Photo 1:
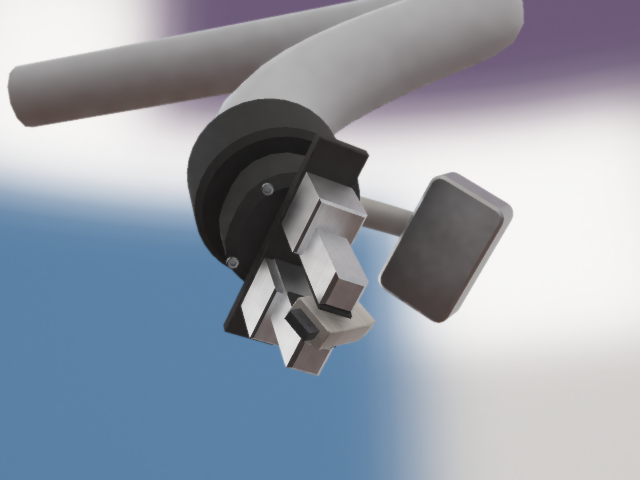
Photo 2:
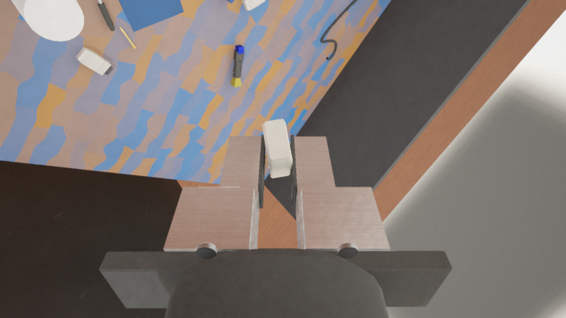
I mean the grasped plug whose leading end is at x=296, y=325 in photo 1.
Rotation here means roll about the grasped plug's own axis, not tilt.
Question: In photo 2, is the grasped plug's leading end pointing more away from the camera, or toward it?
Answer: away
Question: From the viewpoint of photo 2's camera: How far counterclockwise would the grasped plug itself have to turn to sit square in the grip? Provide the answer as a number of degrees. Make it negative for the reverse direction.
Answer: -10
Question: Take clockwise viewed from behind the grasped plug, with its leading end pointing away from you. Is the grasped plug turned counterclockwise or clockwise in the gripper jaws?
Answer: counterclockwise
